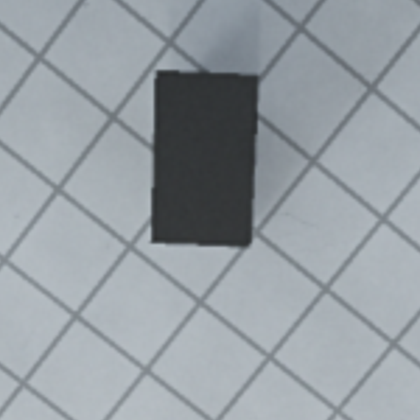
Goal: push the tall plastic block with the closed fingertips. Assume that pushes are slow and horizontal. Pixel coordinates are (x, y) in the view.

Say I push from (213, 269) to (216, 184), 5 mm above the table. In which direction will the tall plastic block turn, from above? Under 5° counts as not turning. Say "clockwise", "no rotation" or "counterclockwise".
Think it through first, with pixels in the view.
In the view, it goes mostly up.
The center of mass is at (211, 159). Projected to the push's height, it's at (216, 159).
The push's line passes through the center of mass.
Pushing up, through the center of mass, slides it with almost no turn.
Answer: no rotation
